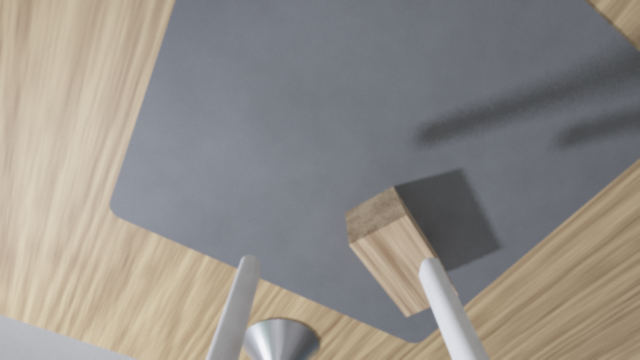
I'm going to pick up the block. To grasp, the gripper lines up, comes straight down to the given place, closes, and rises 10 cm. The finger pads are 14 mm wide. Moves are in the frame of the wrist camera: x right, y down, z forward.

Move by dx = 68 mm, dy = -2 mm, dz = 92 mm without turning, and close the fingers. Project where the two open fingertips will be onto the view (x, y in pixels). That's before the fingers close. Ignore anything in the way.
(371, 228) and (466, 229)

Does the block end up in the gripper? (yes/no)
no
